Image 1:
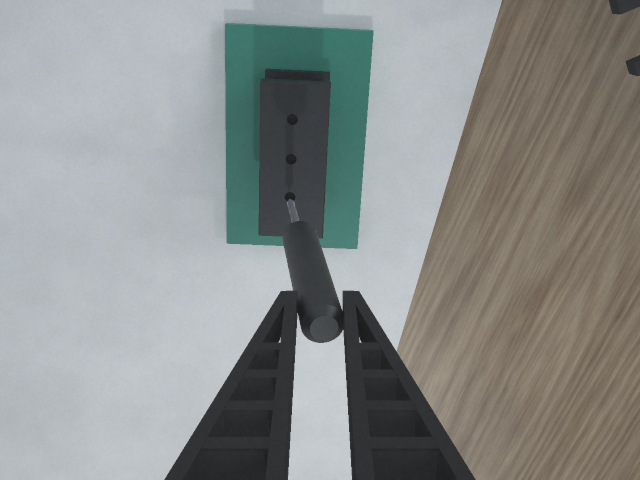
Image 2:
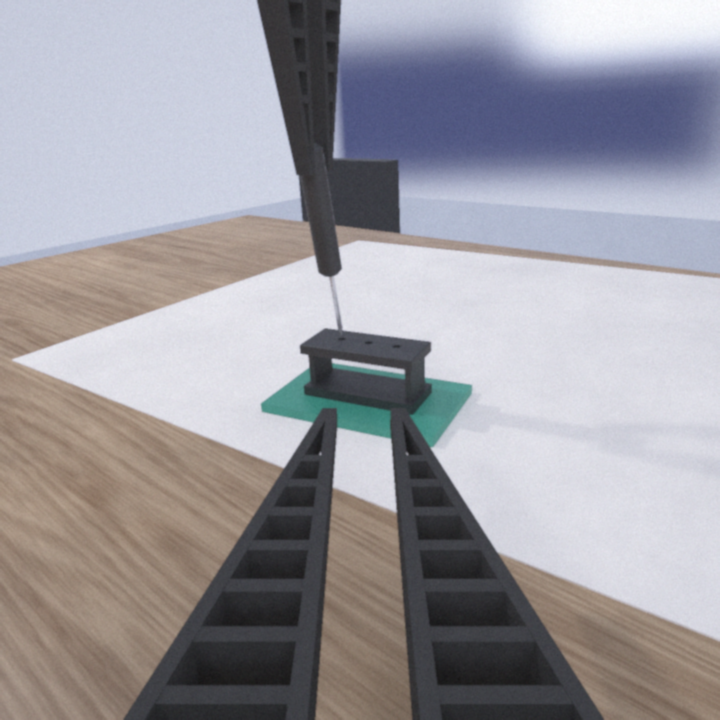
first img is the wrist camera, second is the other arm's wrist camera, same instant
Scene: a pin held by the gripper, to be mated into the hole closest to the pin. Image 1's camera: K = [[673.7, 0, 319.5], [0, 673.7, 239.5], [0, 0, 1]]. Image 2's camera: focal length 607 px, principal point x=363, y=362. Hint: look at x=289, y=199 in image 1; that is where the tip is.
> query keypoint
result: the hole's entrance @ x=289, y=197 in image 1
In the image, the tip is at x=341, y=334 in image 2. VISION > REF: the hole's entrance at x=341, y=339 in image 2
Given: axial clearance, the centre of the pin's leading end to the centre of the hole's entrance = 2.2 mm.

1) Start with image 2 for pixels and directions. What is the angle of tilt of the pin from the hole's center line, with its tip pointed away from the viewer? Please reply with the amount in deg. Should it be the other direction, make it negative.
6
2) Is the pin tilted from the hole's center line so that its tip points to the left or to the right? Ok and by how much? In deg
right, 5 degrees
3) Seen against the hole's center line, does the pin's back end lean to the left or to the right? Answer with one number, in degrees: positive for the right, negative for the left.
-5
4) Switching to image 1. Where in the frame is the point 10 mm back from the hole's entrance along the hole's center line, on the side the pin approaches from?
x=288, y=206
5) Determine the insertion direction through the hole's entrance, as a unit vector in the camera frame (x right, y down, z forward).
[0.00, -0.39, 0.92]
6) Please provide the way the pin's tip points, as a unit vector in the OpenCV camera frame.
[-0.14, -0.42, 0.90]
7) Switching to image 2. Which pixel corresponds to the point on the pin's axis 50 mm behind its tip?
x=323, y=233
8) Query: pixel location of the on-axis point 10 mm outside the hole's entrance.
x=340, y=319
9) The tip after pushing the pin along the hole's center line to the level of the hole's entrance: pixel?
x=341, y=339
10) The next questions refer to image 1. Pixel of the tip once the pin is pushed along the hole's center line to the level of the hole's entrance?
x=289, y=197
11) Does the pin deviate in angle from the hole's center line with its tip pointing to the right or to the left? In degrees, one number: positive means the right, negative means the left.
-8
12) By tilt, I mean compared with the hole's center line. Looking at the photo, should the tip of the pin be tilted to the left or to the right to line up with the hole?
To the right.
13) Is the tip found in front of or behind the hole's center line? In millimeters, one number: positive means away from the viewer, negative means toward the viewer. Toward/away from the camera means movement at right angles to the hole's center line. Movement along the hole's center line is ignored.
0.0
